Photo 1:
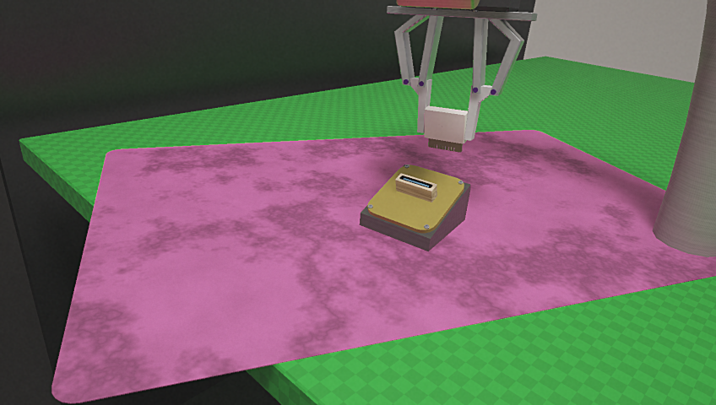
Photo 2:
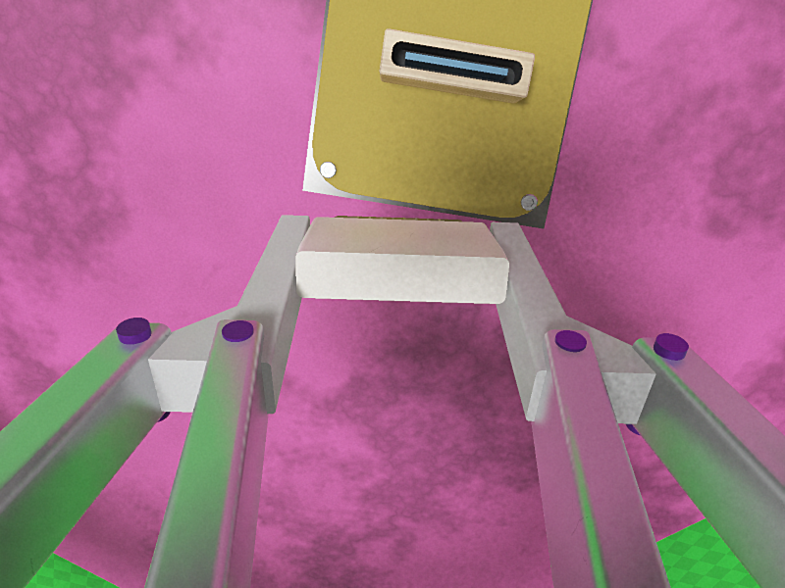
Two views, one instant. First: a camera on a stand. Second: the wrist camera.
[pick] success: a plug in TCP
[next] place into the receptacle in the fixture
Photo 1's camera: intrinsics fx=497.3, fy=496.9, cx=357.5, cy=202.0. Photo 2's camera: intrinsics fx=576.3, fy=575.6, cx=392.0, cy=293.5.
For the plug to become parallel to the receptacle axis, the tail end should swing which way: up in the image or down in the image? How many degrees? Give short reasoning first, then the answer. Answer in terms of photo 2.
Leading end at (398, 228)
30 mm back along its center line: (401, 264)
If it were straight, that would be at (399, 243)
The difference has a component of 21.5 px down in the image
At about 5.19 px/mm, that's 21.5 / 5.19 = 4.1 mm
Its tail end leans asin(4.1 / 30) = 8° that way, so its leading end points up in the image
So: Up, 8°
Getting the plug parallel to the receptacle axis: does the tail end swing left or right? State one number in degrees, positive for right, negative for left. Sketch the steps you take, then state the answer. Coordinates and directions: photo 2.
Leading end at (398, 228)
30 mm back along its center line: (401, 264)
If it were straight, that would be at (399, 243)
The difference has a component of 2.2 px right
At about 5.24 px/mm, that's 2.2 / 5.24 = 0.4 mm
Its tail end leans asin(0.4 / 30) = 1° that way, so its leading end points left
So: -1
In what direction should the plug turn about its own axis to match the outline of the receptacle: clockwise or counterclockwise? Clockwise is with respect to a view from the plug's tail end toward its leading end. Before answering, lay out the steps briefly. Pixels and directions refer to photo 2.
Across its leading end, its midline runs from (331, 225) to (464, 230)
Matched to the receptacle, that would run from (332, 217) to (463, 238)
So it's rolled about 7° counterclockwise
So: Clockwise
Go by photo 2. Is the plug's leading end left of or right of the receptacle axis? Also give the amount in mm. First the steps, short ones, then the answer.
Leading end at (398, 228), receptacle at (457, 63)
Gap along the axis ≈ 12.2 mm
Pushed straight in, it lands at (398, 223)
Its miss has a component of 57.1 px left
Scale that way ≈ 3.94 px/mm
Offset = 57.1 / 3.94 = 14.5 mm
So: Left, 14.5 mm
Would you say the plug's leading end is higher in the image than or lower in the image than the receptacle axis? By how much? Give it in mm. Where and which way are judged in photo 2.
Lower, 39.5 mm
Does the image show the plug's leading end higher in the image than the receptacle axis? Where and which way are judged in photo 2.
No
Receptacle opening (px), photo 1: (415, 181)
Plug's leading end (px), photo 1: (444, 148)
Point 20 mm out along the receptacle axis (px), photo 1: (415, 163)
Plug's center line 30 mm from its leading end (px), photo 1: (446, 118)
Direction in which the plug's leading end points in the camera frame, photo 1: [0.07, 0.83, 0.55]
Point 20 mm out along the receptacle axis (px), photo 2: (466, 46)
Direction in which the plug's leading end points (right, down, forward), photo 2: [-0.01, -0.34, 0.94]
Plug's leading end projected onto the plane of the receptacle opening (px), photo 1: (444, 159)
